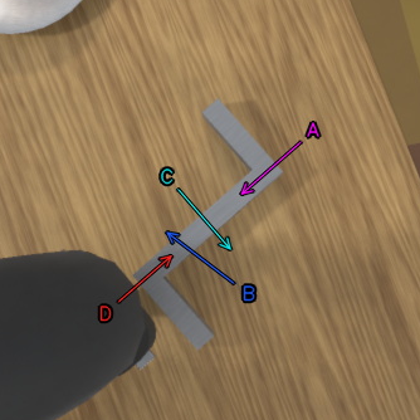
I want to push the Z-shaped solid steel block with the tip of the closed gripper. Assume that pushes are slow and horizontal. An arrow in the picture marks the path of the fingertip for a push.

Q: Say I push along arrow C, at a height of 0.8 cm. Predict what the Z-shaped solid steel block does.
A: It slides along with almost no turn.
